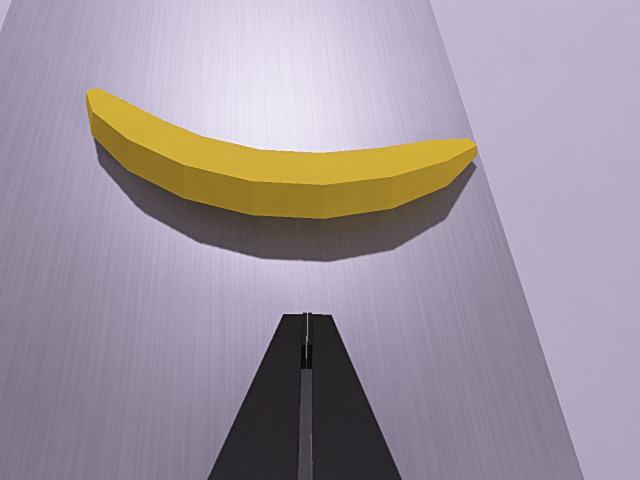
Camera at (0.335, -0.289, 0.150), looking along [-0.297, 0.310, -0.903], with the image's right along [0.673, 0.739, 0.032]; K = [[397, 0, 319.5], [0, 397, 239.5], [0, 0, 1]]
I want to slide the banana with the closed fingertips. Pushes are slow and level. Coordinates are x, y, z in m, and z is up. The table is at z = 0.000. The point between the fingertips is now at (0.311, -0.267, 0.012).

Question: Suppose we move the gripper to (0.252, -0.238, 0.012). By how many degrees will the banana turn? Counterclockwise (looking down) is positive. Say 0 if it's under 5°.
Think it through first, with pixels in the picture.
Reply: The push goes from (307, 324) to (266, 173).
In the picture, it goes mostly up.
The center of mass is at (264, 165).
The push's line passes through the center of mass.
Pushing up, through the center of mass, slides it with almost no turn.
Answer: 0

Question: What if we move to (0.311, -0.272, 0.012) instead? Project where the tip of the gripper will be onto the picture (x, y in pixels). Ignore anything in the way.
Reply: (297, 332)

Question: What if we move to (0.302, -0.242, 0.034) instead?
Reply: (348, 237)
